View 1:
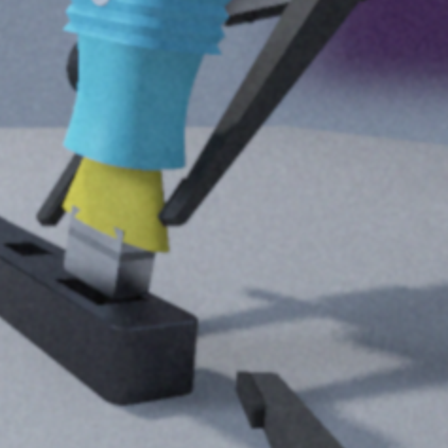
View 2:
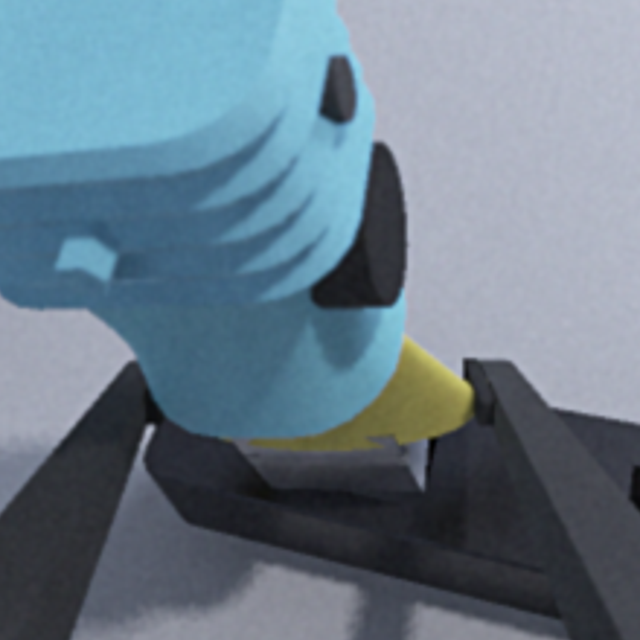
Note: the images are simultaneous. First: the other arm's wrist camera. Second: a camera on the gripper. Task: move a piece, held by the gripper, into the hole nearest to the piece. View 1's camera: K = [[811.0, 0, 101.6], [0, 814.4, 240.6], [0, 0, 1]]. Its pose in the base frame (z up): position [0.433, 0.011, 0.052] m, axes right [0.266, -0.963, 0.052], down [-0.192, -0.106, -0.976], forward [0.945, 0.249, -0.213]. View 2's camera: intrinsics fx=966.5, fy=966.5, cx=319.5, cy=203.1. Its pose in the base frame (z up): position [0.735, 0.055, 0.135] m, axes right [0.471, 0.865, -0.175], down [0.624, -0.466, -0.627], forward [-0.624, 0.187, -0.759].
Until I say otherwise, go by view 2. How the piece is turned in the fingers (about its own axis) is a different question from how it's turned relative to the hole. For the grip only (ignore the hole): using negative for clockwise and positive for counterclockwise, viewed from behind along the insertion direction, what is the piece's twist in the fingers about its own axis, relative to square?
-9°
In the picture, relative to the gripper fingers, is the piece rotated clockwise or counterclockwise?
It's rotated clockwise.
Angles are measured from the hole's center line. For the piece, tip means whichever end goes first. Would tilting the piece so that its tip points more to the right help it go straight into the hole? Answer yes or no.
no
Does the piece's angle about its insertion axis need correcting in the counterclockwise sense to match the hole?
No.
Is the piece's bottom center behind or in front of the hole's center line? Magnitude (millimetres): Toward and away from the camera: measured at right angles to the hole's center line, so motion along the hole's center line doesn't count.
in front, 3.1 mm
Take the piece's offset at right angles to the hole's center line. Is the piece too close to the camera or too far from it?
Too close
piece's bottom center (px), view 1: (105,281)
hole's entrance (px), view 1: (100,289)
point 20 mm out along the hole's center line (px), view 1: (103,224)
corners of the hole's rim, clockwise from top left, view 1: (53,279), (102,275), (149,300), (97,305)
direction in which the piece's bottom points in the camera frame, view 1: [-0.14, 0.95, 0.29]
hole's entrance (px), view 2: (348,440)
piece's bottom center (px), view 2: (352,452)
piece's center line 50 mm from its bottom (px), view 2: (247,287)
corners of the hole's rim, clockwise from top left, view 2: (285,380), (444,411), (420,508), (252,469)
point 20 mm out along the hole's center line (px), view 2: (329,383)
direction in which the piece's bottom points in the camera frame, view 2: [0.29, 0.61, 0.74]
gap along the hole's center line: 1.7 mm
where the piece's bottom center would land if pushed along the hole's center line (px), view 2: (354,456)
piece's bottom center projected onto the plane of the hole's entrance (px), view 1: (104,287)
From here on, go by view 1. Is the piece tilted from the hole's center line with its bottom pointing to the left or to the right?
left
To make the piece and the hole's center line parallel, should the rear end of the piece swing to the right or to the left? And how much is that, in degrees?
left, 5°
